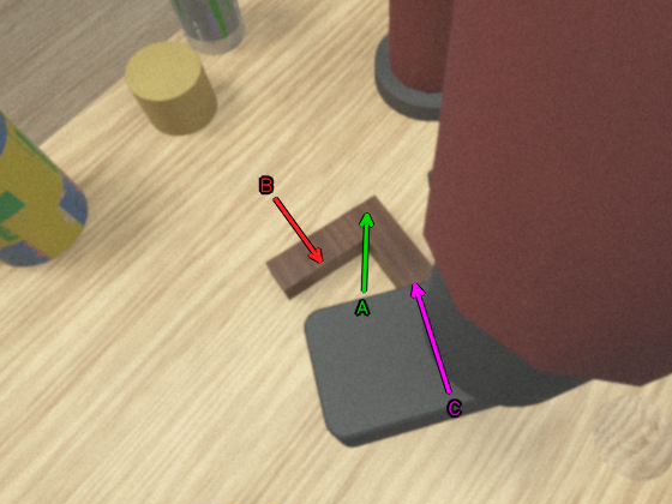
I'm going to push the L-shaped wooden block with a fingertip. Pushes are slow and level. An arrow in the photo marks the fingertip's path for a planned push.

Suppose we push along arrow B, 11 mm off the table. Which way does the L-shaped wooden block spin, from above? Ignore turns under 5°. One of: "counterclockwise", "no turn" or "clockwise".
counterclockwise
